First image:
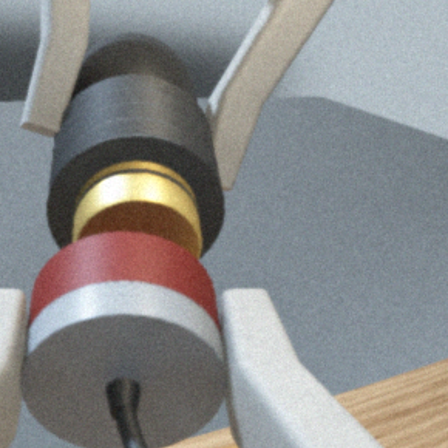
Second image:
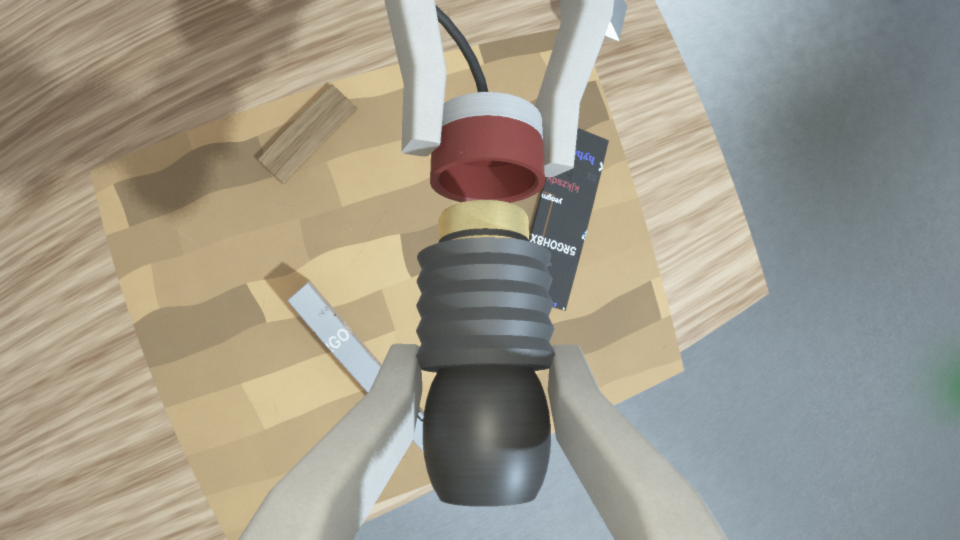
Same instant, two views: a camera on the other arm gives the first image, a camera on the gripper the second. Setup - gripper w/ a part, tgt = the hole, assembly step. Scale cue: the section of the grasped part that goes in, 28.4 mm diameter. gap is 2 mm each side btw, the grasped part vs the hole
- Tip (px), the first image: (137,250)
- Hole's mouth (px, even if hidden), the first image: (123,306)
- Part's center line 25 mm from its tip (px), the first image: (134,187)
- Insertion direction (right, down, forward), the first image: [0.00, 0.53, -0.85]
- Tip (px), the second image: (483,216)
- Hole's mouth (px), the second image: (487,183)
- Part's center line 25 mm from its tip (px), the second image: (484,293)
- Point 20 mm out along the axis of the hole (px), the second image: (487,240)
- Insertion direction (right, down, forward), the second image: [0.00, -0.97, 0.26]
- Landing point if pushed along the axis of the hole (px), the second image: (483,177)
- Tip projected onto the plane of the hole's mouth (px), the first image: (138,291)
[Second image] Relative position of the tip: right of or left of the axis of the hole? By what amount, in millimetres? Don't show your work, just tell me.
1.4 mm left
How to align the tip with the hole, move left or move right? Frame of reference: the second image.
Right
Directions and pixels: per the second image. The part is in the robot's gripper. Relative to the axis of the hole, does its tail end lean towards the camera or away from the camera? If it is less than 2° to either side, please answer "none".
none
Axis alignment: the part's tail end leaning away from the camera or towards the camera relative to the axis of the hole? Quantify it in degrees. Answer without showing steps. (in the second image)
0°
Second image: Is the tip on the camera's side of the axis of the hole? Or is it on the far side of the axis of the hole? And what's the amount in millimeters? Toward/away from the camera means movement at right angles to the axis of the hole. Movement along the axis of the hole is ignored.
4.9 mm to the camera's side
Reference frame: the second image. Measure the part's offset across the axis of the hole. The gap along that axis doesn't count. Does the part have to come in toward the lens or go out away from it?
out
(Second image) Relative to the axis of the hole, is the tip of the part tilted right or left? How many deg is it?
1° left
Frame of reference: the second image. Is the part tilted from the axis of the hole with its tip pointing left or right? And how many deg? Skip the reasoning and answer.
1° left
